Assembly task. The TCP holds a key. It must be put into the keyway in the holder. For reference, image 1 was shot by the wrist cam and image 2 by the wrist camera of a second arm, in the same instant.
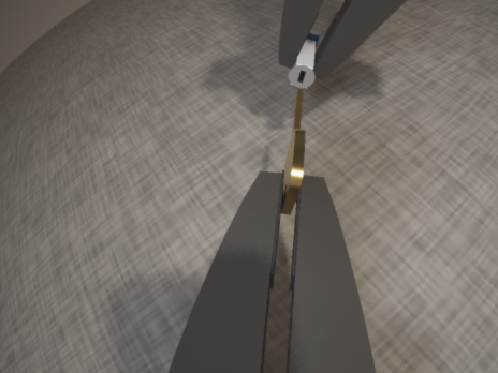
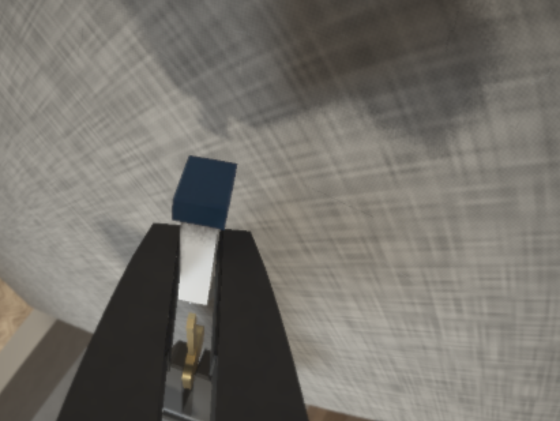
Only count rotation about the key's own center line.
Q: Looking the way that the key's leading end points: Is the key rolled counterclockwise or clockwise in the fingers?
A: clockwise
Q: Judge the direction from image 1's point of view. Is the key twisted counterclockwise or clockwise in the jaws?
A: clockwise
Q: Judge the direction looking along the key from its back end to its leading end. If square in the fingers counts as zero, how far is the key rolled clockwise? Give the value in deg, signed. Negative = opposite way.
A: 7
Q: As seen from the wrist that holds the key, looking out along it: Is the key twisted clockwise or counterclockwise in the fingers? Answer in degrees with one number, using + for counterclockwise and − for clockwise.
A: -7
